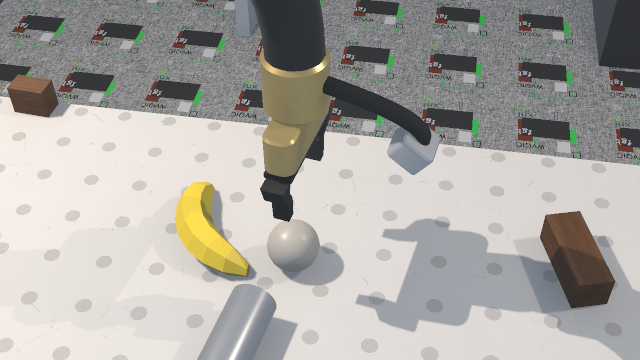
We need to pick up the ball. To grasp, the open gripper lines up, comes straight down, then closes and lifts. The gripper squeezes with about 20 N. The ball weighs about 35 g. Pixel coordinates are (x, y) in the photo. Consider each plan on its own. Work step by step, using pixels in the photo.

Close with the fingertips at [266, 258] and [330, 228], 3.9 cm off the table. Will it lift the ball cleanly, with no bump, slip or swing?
Way in: clear.
The fingers overlap it by 0.9 cm from their tips.
They meet a corner or a slope.
That's too steep for friction to hold.
Answer: No.

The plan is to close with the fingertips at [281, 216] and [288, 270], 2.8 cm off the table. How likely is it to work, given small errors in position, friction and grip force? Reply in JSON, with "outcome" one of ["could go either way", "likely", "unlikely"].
Way in: clear.
The fingers overlap it by 2.0 cm from their tips.
Width at the pads: 4.6 cm
Once gripped, the pads press on it about 10° from head-on.
Weight: about 35 g
Center of mass: [293, 245], 0.7 cm horizontally from the middle of where it's gripped
The pads can hold that.
Answer: {"outcome": "likely"}
